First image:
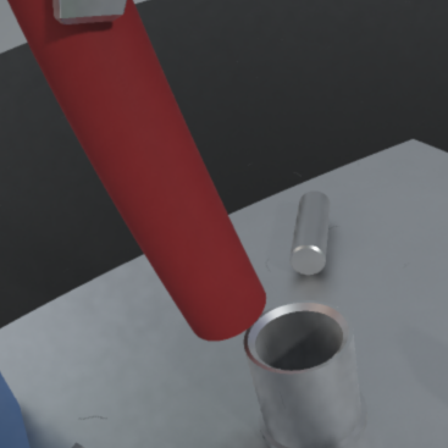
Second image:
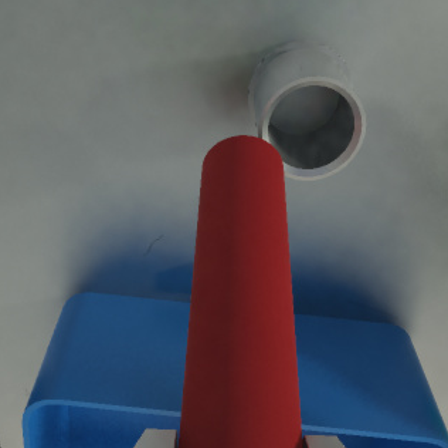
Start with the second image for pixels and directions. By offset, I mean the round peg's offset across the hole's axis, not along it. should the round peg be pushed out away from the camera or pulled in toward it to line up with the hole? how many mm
pulled in toward the camera, 6.3 mm

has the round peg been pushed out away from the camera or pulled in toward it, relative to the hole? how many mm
pushed out away from the camera, 6.3 mm

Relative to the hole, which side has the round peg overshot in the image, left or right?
Left

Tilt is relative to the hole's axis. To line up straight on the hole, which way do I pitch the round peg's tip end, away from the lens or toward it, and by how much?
Away from the lens, 11.9°

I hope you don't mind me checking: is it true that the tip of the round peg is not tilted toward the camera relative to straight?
No

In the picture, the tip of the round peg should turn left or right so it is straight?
left
